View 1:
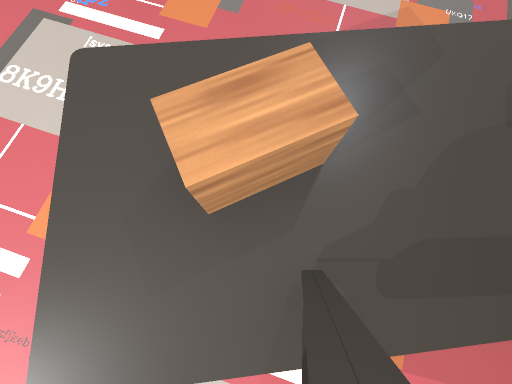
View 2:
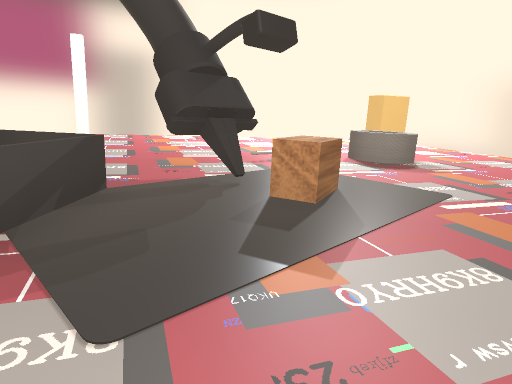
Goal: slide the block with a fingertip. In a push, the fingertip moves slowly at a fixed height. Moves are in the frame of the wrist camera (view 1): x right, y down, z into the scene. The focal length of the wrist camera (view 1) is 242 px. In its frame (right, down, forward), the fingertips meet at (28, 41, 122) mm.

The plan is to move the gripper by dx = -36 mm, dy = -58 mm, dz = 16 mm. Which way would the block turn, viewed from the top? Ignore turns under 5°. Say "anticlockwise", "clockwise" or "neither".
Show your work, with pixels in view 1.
The push goes from (310, 272) to (241, 162).
In view 1, it goes mostly up.
The center of mass is at (253, 137). Projected to the push's height, it's at (253, 153).
The push's line passes left of the center of mass.
Pushing up, left of the center of mass, turns it clockwise.
Answer: clockwise
